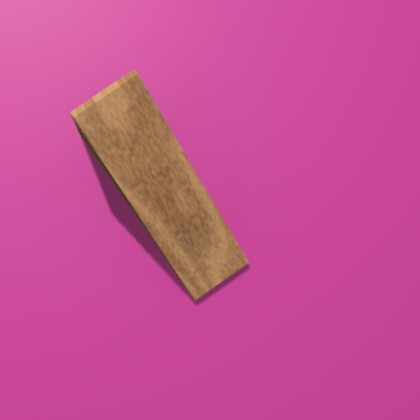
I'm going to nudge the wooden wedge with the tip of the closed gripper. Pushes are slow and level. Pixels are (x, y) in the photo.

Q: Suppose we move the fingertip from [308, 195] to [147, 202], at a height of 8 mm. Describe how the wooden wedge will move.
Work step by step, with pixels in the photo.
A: In the photo, it goes mostly left.
The center of mass is at [148, 171].
The push's line passes below the center of mass.
Pushing left, below the center of mass, turns it clockwise.
Answer: It slides, and turns clockwise by about 25° (seen from above).
